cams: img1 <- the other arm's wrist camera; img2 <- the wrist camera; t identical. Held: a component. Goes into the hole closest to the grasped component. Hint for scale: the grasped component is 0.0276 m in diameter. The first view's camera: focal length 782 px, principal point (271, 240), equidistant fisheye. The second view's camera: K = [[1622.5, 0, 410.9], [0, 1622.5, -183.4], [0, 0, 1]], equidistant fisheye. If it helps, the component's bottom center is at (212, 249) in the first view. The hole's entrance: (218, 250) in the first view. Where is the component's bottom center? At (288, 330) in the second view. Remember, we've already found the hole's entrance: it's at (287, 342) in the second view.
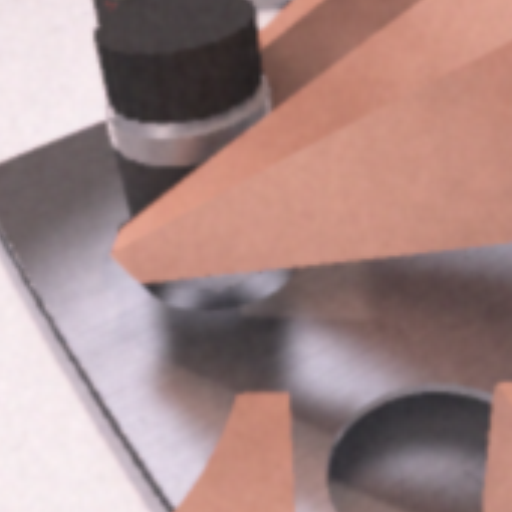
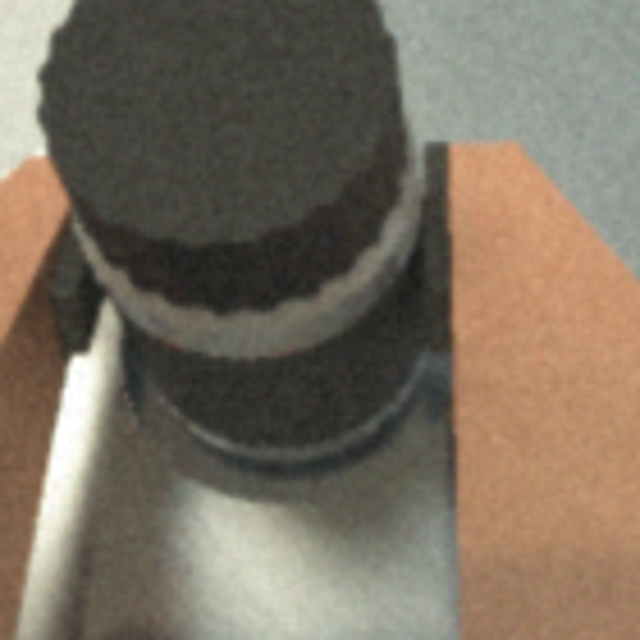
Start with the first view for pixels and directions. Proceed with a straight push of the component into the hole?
Yes. It's lined up and straight, so slide it straight in.
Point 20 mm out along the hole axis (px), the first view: (204, 162)
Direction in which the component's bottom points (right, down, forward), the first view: [0.09, 0.78, 0.62]
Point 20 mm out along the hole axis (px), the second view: (261, 256)
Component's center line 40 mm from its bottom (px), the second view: (229, 128)
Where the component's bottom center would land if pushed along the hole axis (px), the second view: (288, 331)
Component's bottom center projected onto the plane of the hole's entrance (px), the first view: (212, 250)
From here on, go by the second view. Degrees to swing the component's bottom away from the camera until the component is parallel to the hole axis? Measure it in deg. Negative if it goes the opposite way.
0
